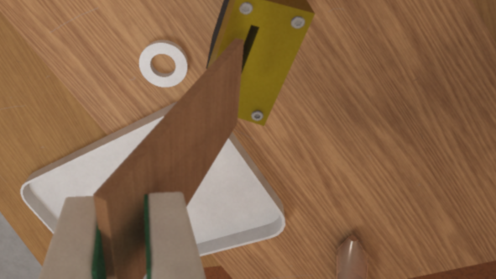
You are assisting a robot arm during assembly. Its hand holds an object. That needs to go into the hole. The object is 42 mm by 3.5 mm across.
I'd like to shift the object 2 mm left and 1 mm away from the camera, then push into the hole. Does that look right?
Not yet. That move goes the wrong way. Tilt the object's rear end 19° right, pivoting on its tip. Twist it 14° clockwise, as seen from its rear end. Shift the object 2 mm right and 1 mm away from the camera. Then push it straight in.
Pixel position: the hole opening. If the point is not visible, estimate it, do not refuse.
[240, 65]
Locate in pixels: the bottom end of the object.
[236, 83]
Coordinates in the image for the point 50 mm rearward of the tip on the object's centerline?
[185, 154]
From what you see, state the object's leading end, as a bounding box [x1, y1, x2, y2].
[229, 37, 244, 123]
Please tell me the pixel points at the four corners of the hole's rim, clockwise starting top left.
[251, 24], [259, 27], [230, 102], [223, 99]
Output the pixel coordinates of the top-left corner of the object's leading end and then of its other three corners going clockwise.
[235, 37], [244, 39], [237, 123], [229, 121]
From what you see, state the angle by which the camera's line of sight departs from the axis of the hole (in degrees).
26°
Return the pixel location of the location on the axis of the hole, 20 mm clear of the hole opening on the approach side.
[240, 85]
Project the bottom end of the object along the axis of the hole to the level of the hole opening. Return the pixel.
[236, 62]
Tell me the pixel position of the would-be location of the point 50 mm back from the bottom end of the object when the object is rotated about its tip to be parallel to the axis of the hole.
[235, 160]
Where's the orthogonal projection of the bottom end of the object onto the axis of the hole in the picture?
[240, 86]
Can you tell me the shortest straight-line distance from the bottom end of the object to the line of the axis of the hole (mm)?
2 mm
